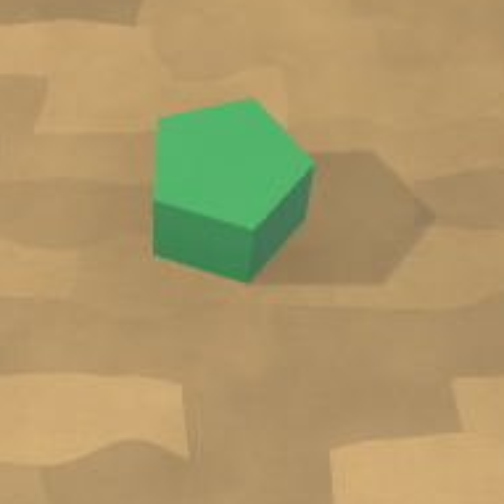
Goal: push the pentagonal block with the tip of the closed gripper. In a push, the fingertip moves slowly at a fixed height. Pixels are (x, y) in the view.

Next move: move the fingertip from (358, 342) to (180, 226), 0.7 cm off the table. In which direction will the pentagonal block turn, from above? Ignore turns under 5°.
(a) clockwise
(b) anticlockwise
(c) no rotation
a
